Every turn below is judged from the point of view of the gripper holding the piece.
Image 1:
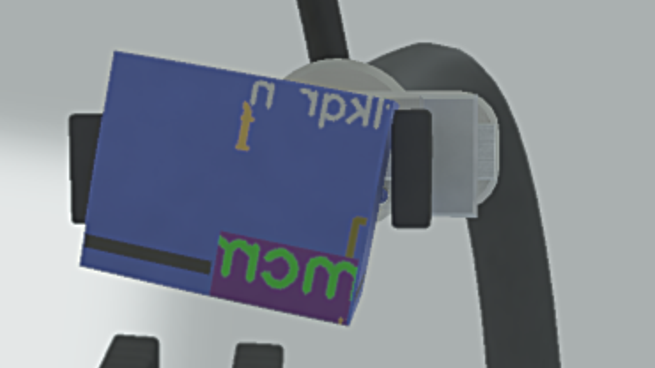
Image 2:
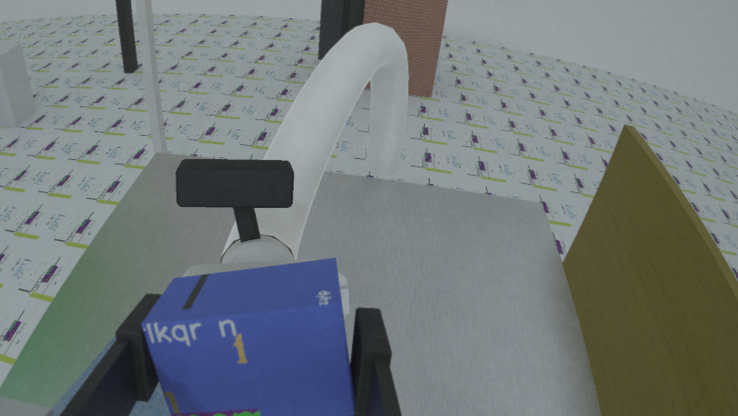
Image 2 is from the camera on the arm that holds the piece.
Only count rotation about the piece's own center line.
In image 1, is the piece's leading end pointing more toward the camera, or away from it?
toward
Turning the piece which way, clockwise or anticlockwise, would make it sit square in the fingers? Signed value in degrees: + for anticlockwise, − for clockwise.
-11
